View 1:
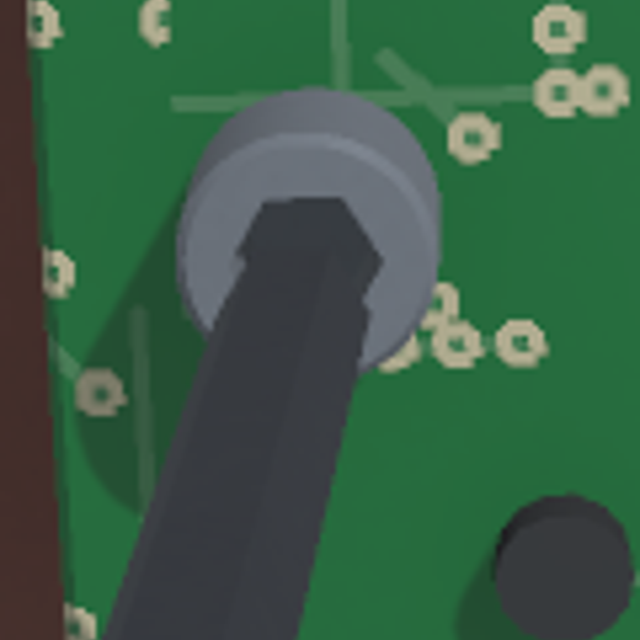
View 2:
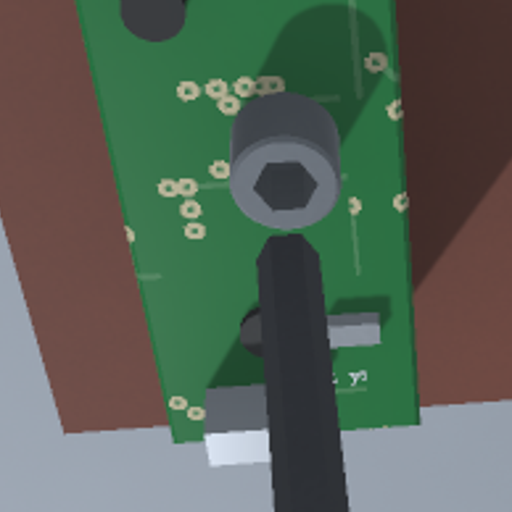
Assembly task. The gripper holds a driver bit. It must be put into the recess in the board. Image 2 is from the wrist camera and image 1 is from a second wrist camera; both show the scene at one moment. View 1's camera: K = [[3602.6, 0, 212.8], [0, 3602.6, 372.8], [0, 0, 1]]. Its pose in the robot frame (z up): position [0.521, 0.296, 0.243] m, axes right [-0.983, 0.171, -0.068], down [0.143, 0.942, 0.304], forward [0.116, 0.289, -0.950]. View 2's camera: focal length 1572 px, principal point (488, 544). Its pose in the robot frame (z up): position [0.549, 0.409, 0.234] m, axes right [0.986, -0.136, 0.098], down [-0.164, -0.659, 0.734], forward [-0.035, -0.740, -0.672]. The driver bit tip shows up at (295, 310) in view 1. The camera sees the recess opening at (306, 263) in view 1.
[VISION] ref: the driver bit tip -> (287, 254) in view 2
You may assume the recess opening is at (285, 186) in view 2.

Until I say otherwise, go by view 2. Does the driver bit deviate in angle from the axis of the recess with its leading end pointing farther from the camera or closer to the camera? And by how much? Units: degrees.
Farther, 1.5 degrees
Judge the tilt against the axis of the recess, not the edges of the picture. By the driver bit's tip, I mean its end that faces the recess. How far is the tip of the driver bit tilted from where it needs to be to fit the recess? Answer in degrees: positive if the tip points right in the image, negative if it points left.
-2.5°
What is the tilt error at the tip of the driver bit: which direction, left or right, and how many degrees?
Left, 2.5°
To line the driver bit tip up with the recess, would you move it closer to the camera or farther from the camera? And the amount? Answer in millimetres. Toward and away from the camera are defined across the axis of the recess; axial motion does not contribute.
Closer, 0.8 mm
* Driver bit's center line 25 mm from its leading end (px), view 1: (213, 590)
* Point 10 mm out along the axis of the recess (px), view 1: (293, 345)
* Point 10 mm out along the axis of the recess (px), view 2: (287, 256)
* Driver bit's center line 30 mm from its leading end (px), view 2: (311, 504)
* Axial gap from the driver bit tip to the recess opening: 8.7 mm
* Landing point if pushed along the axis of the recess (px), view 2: (286, 194)
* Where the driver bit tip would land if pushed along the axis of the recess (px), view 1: (306, 241)
